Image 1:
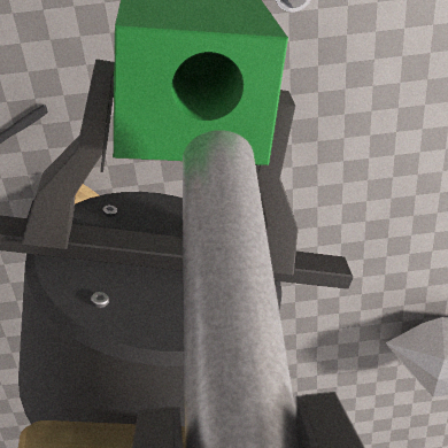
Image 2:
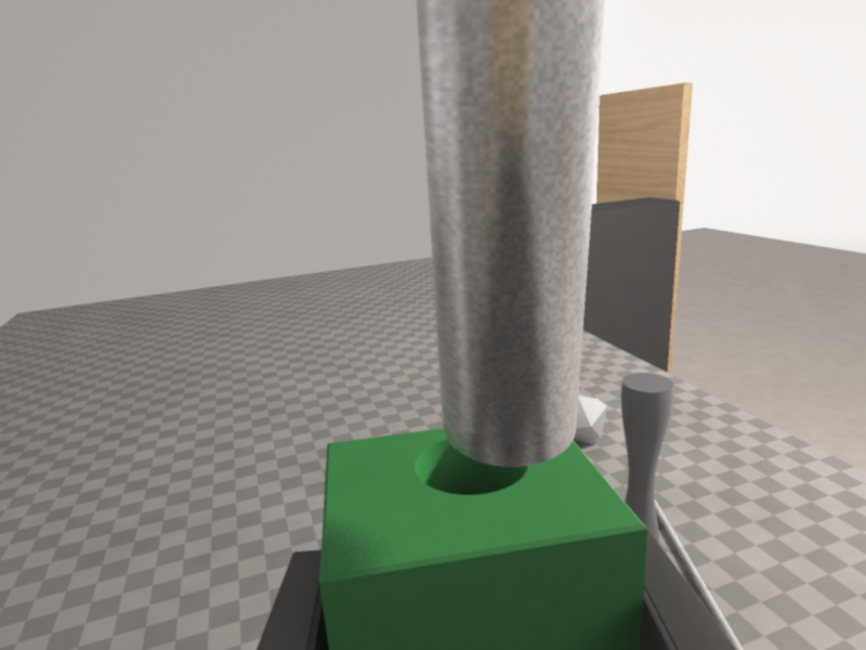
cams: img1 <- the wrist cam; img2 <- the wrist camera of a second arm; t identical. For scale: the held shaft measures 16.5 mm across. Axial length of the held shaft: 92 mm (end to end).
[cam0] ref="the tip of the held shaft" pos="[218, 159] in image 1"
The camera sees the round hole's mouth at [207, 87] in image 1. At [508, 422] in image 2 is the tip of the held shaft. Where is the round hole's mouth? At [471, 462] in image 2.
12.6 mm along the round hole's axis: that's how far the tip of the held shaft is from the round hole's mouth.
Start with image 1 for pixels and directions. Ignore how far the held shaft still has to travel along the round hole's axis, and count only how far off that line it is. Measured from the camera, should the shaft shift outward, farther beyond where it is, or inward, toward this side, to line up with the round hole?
Inward
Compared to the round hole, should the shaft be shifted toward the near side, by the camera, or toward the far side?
Toward the near side, 13.1 mm.
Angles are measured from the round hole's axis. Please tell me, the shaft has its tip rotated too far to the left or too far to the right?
Too far to the right.
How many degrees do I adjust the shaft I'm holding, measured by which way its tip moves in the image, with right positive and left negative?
-4°
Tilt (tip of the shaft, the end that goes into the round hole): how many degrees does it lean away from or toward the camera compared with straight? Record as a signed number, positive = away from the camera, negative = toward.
-10°
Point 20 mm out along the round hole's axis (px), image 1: [215, 120]
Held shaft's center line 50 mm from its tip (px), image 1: [233, 341]
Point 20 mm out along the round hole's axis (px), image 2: [464, 338]
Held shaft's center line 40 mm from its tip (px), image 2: [509, 73]
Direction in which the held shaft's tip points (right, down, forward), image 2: [0.06, 0.89, 0.45]
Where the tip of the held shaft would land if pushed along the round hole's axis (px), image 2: [511, 509]
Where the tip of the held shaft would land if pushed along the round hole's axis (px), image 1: [213, 137]
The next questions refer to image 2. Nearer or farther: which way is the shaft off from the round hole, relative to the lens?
Nearer
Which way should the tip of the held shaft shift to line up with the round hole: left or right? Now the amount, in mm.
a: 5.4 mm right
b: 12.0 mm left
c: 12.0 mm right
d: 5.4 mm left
d
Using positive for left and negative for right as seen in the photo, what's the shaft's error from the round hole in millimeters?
-5.4 mm
